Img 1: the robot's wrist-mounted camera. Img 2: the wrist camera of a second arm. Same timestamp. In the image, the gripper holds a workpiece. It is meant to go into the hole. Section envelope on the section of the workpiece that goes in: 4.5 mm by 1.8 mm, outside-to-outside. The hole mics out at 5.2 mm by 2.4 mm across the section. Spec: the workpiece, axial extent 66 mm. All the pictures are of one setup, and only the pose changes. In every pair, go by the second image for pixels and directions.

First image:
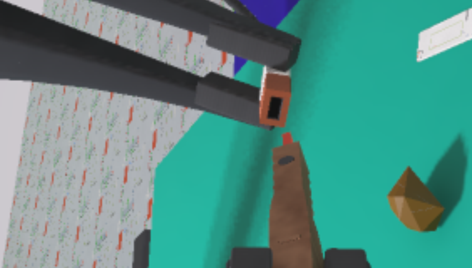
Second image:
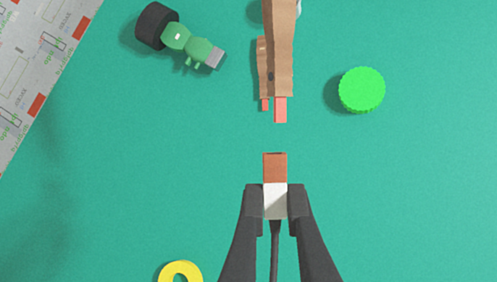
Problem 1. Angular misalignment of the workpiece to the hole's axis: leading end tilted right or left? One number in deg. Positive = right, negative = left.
0.0

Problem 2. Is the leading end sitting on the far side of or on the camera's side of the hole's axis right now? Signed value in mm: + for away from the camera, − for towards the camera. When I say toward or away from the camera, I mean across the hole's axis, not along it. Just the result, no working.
4

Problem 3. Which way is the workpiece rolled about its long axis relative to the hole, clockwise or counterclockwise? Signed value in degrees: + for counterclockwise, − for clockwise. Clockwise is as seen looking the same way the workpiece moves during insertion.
27.6

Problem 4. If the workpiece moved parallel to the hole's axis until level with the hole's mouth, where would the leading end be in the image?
[280, 151]

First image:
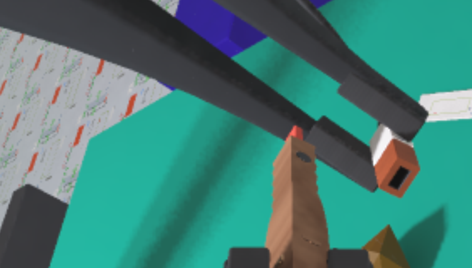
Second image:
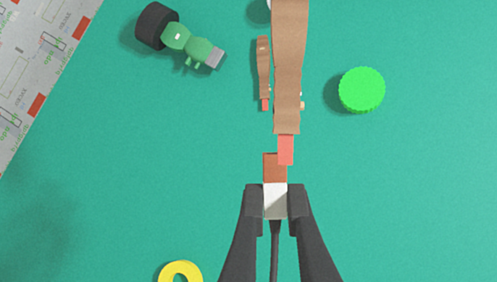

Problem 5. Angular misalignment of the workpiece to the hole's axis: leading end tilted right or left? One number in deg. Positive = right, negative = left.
-1.9

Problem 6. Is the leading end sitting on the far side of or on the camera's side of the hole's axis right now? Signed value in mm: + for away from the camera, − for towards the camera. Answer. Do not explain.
-26

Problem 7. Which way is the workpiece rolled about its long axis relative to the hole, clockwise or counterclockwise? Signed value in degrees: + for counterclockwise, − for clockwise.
-1.0

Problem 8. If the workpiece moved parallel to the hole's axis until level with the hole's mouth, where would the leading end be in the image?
[284, 167]

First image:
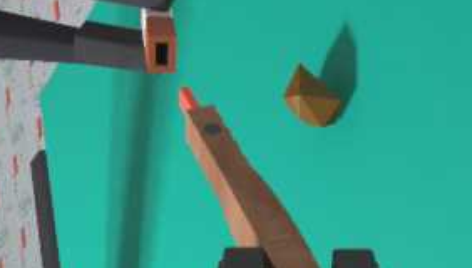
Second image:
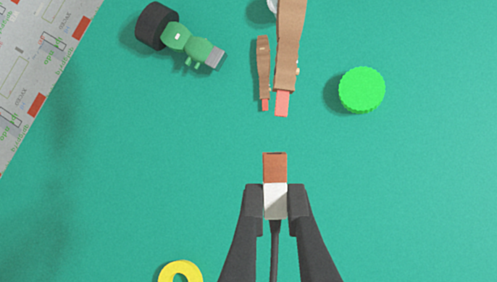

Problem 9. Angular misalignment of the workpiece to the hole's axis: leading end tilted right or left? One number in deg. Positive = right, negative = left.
-6.1

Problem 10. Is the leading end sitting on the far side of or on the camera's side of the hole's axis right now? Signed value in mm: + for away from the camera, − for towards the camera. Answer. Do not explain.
4

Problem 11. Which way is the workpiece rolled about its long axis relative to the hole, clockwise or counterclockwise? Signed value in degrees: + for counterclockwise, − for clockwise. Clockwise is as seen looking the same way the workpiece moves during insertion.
3.8

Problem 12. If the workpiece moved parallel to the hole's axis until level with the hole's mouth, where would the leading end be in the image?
[280, 151]

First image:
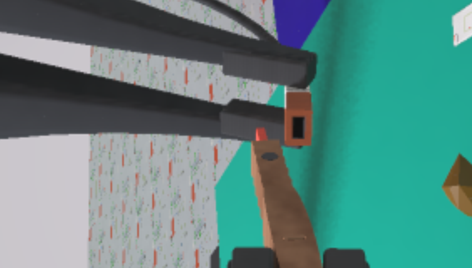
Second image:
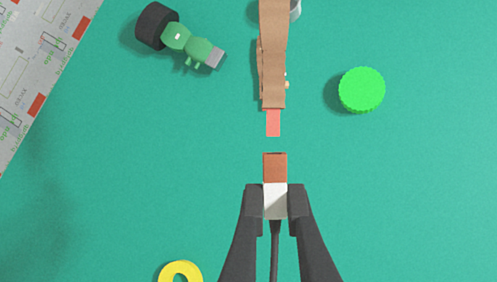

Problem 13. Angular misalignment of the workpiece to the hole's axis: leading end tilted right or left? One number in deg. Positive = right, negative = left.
-1.0

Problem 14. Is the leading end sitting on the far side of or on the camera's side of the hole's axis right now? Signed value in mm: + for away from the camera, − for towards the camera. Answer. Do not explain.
-9

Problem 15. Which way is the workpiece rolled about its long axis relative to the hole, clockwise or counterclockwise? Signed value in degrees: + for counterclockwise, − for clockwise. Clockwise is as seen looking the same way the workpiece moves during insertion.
0.0

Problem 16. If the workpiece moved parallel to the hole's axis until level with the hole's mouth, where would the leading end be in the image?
[273, 157]

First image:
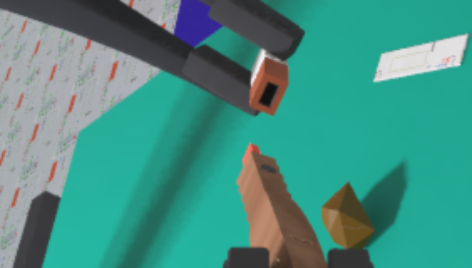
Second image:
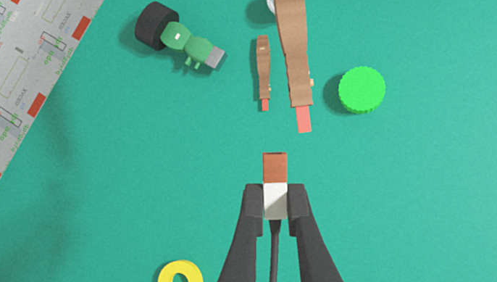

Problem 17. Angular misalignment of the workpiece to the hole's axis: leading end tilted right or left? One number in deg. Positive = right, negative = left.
6.9

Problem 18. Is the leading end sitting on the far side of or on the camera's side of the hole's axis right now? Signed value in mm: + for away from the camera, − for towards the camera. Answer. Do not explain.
2

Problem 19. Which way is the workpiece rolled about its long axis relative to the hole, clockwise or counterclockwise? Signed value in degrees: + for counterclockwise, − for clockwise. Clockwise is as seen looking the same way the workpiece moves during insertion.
-0.1

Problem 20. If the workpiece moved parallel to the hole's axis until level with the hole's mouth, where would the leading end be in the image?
[304, 152]
